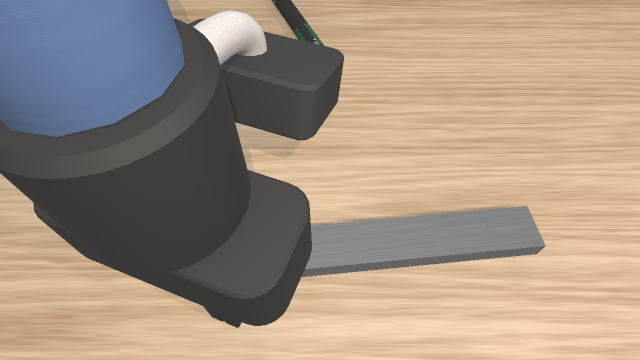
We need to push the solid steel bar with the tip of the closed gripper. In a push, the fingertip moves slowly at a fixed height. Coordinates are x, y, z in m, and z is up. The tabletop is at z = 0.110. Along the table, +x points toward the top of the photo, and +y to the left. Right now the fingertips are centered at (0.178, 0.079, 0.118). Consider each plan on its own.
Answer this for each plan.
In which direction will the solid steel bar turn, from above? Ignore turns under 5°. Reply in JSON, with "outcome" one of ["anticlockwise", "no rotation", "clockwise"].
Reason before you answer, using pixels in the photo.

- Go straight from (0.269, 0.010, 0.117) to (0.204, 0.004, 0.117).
Center of mass: (403, 241)
Path: (347, 177) to (361, 264)
Looking along the push, its line passes 0.029 m right of the center of mass.
Pushing on the right turns it counterclockwise.
Answer: {"outcome": "anticlockwise"}

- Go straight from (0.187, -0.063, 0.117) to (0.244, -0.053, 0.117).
Center of mass: (403, 241)
Path: (477, 291) to (443, 207)
Looking along the push, its line passes 0.033 m right of the center of mass.
Pushing on the right turns it counterclockwise.
Answer: {"outcome": "anticlockwise"}

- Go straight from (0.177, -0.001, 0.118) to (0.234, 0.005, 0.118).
Center of mass: (403, 241)
Path: (373, 307) to (357, 219)
Looking along the push, its line passes 0.027 m left of the center of mass.
Pushing on the left turns it clockwise.
Answer: {"outcome": "clockwise"}

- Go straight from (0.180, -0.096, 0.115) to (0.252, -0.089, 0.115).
Center of mass: (403, 241)
Path: (536, 304) to (493, 198)
Looking along the push, its line passes 0.068 m right of the center of mass.
Pushing on the right turns it counterclockwise.
Answer: {"outcome": "anticlockwise"}

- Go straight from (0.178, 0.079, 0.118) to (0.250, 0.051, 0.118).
Center of mass: (403, 241)
Path: (233, 306) to (288, 199)
Looking along the push, its line passes 0.081 m left of the center of mass.
Pushing on the left turns it clockwise.
Answer: {"outcome": "clockwise"}

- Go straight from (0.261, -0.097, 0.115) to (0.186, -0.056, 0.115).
Center of mass: (403, 241)
Path: (501, 187) to (464, 293)
Looking along the push, its line passes 0.044 m left of the center of mass.
Pushing on the left turns it clockwise.
Answer: {"outcome": "clockwise"}

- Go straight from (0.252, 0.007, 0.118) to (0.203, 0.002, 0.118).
Center of mass: (403, 241)
Path: (353, 196) to (365, 265)
Looking along the push, its line passes 0.027 m right of the center of mass.
Pushing on the right turns it counterclockwise.
Answer: {"outcome": "anticlockwise"}

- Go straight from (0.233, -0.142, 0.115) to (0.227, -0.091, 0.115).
Center of mass: (403, 241)
Path: (581, 223) to (505, 231)
The line of the push goes through the center of mass.
That leaves almost no lever to turn it.
Answer: {"outcome": "no rotation"}
